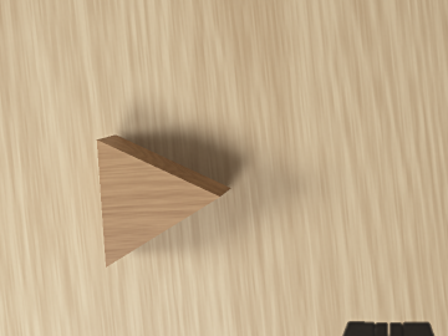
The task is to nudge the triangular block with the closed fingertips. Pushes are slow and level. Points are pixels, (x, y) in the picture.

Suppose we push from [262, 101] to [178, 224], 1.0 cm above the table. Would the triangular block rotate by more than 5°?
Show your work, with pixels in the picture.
In the picture, it goes mostly down.
The center of mass is at [149, 196].
The push's line passes right of the center of mass.
Pushing down, right of the center of mass, turns it clockwise.
Answer: Yes
